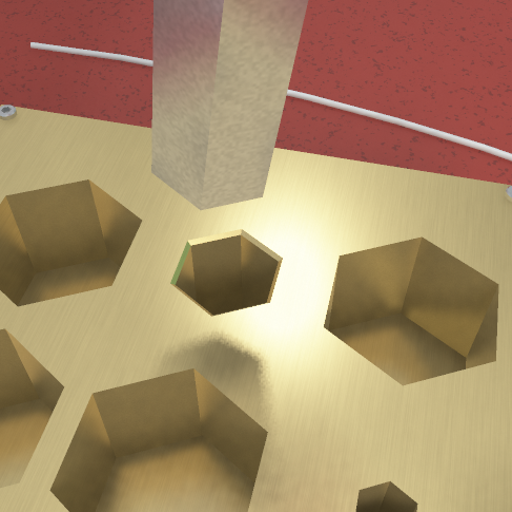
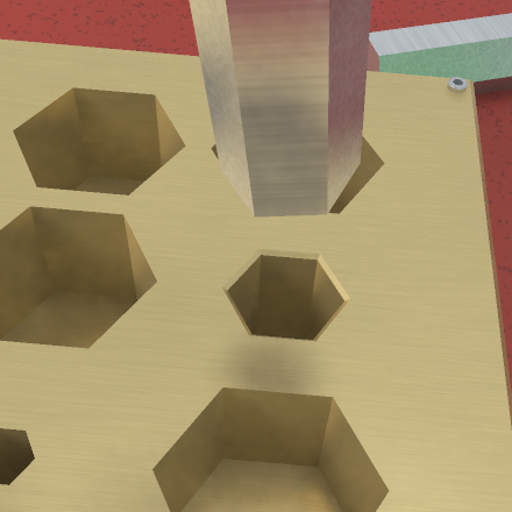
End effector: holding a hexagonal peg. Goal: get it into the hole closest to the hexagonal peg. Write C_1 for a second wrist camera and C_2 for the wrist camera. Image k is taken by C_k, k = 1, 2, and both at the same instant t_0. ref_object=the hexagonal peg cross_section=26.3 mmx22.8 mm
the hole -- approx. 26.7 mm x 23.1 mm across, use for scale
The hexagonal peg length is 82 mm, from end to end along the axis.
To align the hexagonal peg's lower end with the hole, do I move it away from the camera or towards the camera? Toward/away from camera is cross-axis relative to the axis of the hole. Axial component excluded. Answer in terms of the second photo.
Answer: towards
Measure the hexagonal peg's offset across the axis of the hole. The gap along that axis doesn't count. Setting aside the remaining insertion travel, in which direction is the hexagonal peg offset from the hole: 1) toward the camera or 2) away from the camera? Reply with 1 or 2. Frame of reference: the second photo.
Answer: 2
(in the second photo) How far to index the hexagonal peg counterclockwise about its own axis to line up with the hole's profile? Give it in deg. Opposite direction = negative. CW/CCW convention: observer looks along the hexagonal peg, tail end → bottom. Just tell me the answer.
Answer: -4
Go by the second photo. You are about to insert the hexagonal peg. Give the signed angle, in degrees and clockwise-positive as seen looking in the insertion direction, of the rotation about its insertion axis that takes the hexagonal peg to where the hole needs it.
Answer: +4°
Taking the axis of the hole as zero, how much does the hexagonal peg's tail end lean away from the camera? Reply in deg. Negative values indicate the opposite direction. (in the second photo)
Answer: -9
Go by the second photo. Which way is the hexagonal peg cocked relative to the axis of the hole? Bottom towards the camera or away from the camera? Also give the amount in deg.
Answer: away, 9 deg
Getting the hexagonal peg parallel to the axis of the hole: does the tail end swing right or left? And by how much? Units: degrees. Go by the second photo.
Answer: right, 5 deg
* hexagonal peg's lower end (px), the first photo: (213, 160)
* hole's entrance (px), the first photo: (227, 270)
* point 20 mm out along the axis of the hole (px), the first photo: (224, 213)
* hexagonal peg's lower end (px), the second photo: (289, 165)
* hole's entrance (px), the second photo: (286, 293)
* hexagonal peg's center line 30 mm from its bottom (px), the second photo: (282, 39)
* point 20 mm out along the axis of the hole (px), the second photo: (292, 231)
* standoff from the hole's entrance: 36 mm
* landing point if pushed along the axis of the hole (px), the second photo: (279, 287)
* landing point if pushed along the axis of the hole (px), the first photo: (220, 274)
